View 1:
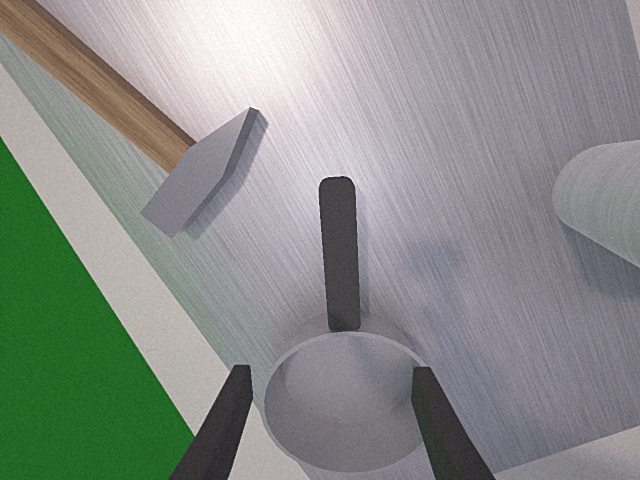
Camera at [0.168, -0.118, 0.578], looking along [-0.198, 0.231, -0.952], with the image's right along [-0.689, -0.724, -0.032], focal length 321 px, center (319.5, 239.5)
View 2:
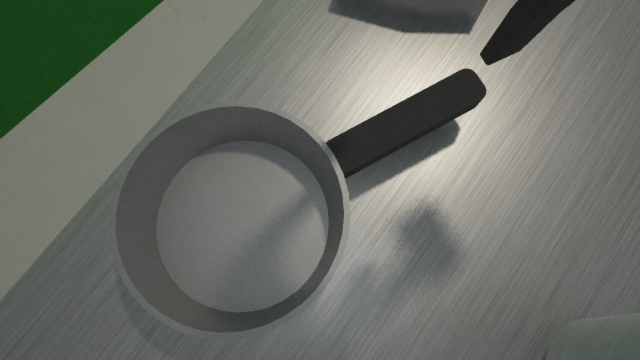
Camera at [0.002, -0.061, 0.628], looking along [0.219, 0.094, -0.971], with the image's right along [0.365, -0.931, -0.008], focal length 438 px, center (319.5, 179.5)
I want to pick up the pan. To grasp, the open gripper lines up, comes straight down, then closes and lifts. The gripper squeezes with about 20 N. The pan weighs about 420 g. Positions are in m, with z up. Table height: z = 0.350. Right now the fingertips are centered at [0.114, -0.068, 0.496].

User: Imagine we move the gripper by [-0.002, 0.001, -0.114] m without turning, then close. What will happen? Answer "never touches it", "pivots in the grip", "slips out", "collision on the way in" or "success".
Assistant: pivots in the grip

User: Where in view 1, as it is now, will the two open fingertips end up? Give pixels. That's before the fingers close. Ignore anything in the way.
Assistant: [293, 259] and [370, 259]

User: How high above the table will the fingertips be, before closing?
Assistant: 0.032 m

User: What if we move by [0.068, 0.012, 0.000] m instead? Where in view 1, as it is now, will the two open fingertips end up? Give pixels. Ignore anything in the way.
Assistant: [46, 257] and [221, 257]

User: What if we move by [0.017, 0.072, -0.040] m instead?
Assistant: [143, 383] and [247, 384]

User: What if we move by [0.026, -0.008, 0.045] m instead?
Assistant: [103, 460] and [416, 467]
